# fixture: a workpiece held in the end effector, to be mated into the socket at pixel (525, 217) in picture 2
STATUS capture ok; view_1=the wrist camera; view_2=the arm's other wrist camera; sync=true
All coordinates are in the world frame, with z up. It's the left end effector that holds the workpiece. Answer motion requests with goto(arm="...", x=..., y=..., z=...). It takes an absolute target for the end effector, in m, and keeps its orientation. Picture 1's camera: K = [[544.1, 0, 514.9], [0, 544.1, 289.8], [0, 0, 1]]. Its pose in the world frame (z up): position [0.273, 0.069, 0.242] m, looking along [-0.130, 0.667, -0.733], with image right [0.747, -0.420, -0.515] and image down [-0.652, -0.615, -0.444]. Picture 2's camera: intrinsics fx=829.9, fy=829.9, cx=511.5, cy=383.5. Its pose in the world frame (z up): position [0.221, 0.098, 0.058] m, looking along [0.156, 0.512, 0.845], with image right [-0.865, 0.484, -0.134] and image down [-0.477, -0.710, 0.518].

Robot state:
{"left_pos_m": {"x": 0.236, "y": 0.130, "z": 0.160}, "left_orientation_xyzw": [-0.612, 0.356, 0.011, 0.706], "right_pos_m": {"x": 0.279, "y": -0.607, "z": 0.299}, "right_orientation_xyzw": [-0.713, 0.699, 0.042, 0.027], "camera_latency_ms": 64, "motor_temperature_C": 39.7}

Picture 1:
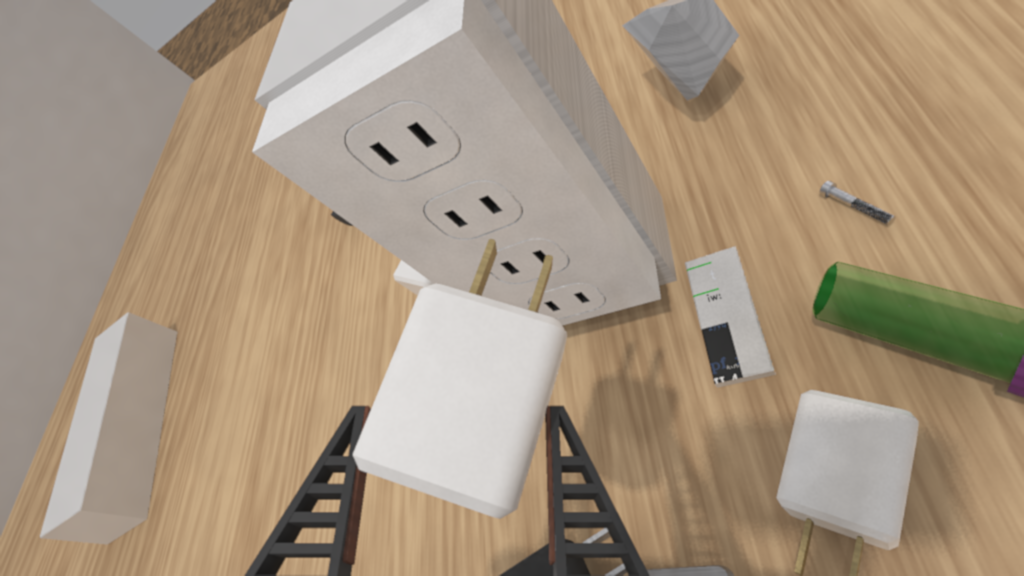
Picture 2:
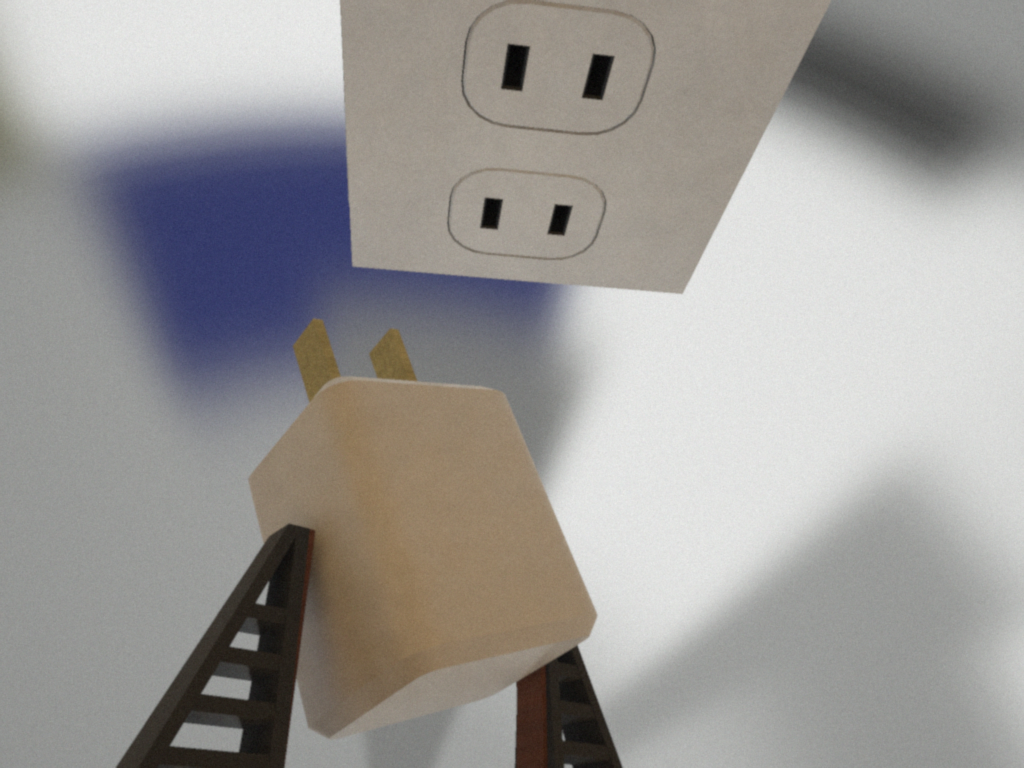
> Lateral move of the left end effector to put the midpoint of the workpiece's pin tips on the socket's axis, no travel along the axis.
goto(arm="left", x=0.211, y=0.144, z=0.172)
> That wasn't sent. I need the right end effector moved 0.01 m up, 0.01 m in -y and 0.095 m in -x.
goto(arm="right", x=0.184, y=-0.617, z=0.309)
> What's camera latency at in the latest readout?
64 ms
